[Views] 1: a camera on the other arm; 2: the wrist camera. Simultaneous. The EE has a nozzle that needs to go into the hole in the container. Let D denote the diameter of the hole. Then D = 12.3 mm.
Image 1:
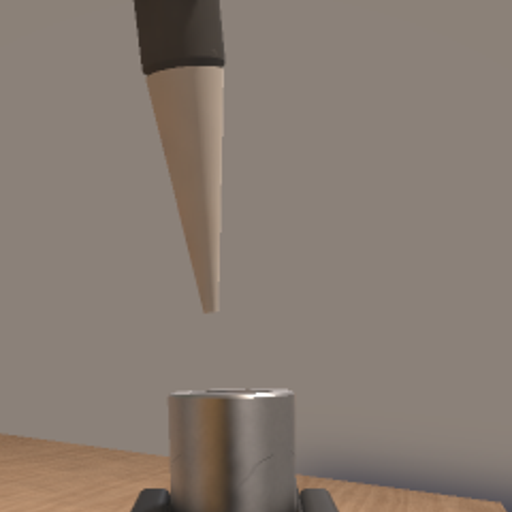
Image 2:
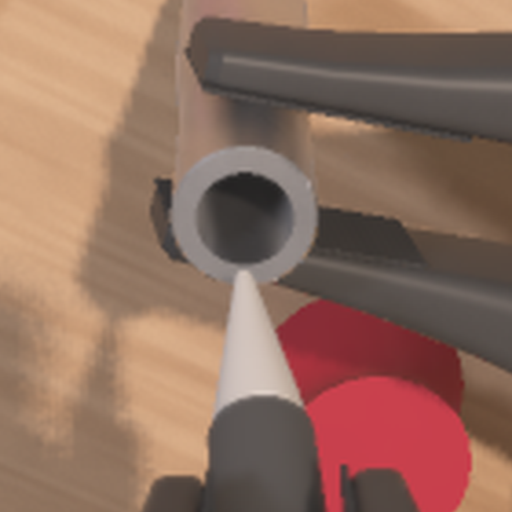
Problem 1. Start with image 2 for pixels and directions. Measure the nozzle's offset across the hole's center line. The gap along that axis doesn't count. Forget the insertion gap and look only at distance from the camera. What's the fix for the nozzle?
Move it toward the camera.
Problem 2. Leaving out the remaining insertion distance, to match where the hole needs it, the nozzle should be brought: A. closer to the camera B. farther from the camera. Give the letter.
A
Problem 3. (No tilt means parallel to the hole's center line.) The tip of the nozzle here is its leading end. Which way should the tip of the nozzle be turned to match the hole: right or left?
Right
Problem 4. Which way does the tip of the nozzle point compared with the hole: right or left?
Left
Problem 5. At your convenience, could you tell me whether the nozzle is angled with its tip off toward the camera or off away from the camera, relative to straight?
Toward
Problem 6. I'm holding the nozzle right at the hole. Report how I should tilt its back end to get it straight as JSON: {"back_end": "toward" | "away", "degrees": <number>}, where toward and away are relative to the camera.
{"back_end": "toward", "degrees": 6}
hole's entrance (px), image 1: (231, 391)
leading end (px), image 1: (211, 312)
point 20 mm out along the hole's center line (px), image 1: (228, 249)
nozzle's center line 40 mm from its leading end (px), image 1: (176, 3)
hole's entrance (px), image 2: (244, 219)
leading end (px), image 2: (243, 277)
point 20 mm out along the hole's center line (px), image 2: (244, 288)
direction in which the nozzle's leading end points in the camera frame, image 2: [-0.06, -0.63, 0.77]
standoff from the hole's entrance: 11.3 mm
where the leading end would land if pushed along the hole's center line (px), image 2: (243, 239)
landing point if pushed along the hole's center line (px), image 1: (213, 392)
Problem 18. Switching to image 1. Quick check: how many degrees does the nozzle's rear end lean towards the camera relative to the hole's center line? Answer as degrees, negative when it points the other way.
5
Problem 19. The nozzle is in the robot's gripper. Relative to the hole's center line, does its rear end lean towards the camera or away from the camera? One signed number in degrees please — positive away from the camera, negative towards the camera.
-5
